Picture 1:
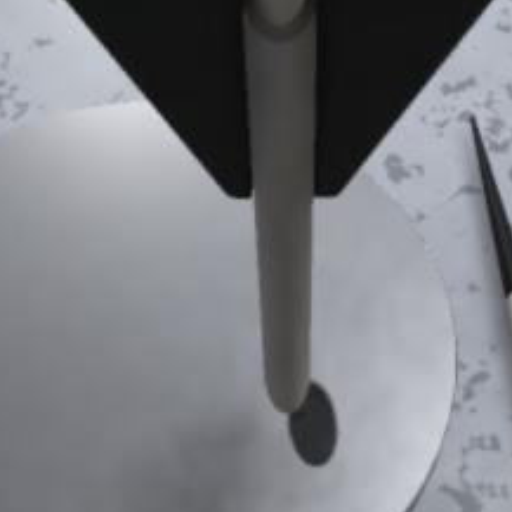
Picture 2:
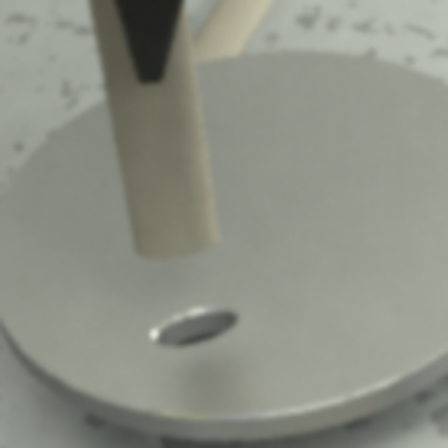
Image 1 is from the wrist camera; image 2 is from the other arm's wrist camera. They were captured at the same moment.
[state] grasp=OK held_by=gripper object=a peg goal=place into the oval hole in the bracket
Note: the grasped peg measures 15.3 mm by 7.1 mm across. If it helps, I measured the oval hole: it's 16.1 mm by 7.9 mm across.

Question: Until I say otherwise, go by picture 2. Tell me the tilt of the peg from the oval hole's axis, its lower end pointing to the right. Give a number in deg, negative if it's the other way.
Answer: -3
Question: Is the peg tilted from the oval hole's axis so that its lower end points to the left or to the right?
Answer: Left
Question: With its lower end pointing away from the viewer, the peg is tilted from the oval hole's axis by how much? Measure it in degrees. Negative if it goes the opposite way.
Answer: -1
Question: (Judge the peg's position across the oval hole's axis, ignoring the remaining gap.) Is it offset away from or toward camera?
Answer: Away
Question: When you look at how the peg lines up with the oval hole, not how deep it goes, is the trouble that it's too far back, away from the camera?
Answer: Yes
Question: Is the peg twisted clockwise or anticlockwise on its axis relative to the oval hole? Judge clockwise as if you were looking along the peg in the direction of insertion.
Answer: Clockwise
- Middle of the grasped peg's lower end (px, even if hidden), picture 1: (287, 374)
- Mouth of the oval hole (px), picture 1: (312, 422)
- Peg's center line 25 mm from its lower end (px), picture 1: (284, 271)
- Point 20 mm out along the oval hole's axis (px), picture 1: (316, 361)
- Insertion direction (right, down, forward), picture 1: [-0.03, 0.46, 0.89]
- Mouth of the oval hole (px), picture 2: (195, 327)
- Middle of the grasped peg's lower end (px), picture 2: (177, 248)
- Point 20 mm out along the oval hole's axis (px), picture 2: (177, 249)
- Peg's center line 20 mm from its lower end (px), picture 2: (163, 162)
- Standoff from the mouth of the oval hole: 16 mm
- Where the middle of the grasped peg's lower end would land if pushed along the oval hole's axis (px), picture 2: (192, 311)
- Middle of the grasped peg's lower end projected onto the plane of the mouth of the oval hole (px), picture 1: (286, 422)
